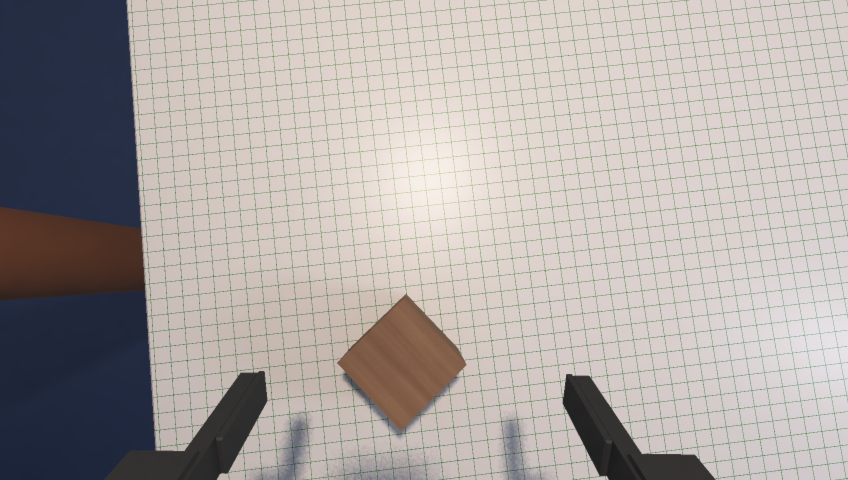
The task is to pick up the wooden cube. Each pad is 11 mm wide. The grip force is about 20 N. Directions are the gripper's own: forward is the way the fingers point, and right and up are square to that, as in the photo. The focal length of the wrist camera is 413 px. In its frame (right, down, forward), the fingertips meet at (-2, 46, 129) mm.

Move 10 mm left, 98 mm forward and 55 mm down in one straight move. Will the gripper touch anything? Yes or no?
No

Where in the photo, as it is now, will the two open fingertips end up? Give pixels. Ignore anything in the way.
(317, 364) and (478, 366)
